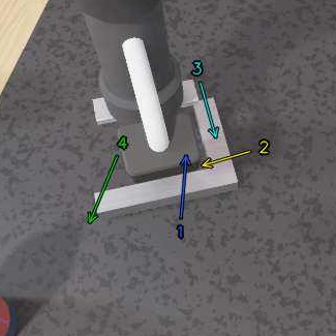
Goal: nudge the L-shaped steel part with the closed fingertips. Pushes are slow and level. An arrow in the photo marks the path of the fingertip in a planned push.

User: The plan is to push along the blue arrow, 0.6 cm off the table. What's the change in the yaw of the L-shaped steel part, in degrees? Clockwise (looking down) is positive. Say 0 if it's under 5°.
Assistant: 0
